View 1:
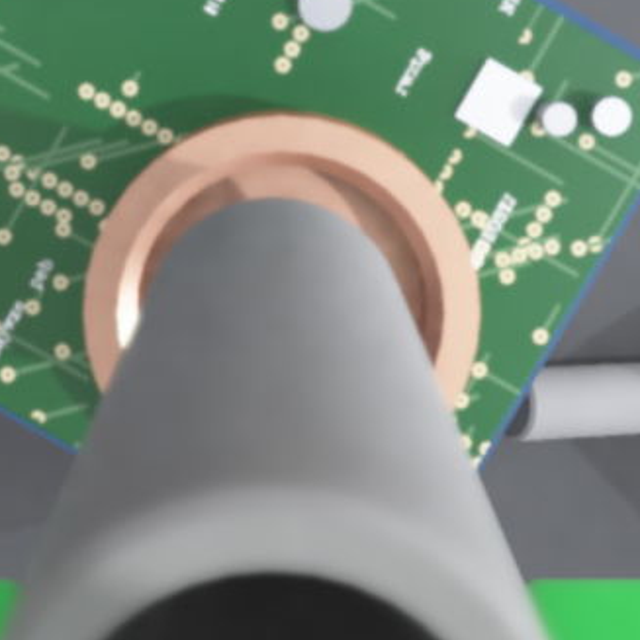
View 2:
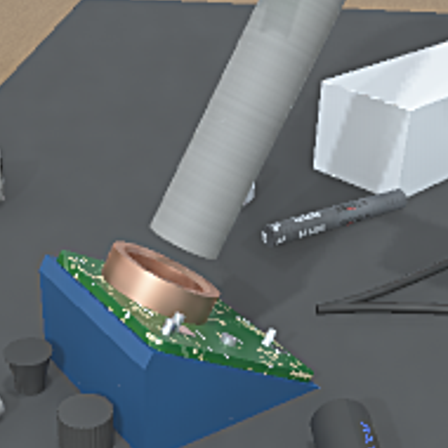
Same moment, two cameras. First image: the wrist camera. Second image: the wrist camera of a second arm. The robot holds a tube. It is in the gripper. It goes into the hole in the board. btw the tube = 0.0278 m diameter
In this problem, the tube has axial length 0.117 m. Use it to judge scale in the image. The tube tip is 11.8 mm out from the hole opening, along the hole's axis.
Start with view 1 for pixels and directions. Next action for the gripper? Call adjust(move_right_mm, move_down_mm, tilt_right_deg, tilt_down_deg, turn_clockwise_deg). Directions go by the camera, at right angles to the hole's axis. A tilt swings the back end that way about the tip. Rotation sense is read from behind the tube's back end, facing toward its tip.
adjust(0.9, 0.7, 0, 0, 0)
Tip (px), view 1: [273, 325]
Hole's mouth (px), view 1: [281, 313]
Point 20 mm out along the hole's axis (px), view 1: [282, 346]
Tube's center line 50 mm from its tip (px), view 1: [273, 437]
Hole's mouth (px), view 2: [167, 268]
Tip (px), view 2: [183, 242]
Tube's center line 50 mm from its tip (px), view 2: [242, 121]
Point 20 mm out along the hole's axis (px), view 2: [190, 222]
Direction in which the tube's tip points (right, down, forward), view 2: [-0.43, 0.87, 0.22]
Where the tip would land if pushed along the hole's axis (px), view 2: [169, 269]
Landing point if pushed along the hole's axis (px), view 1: [273, 307]
